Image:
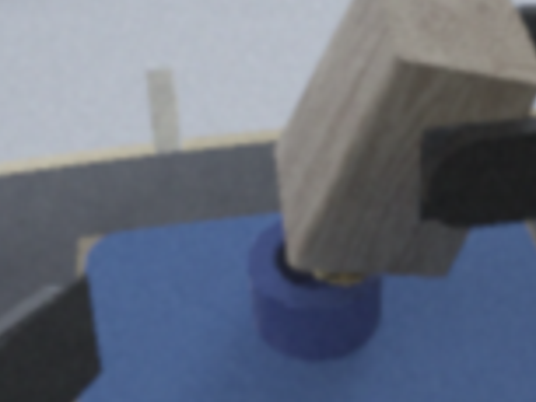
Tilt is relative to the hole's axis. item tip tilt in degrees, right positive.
-17

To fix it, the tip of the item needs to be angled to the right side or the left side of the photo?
It needs to be angled to the right side.

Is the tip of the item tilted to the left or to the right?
The tip is tilted to the left.

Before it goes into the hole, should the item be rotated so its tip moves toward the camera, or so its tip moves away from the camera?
It should be rotated so its tip moves toward the camera.

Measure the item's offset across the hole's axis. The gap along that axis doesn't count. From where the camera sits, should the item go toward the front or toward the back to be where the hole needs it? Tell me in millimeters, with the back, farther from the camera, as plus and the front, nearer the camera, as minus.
+2.1 mm

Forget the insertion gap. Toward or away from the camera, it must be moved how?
Away from the camera

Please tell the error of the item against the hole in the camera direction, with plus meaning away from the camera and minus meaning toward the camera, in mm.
-2.1 mm

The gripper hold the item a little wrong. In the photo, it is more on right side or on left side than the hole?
Right side

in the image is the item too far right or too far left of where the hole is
too far right

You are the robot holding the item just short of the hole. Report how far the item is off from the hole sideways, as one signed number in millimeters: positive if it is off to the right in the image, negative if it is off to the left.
+4.2 mm
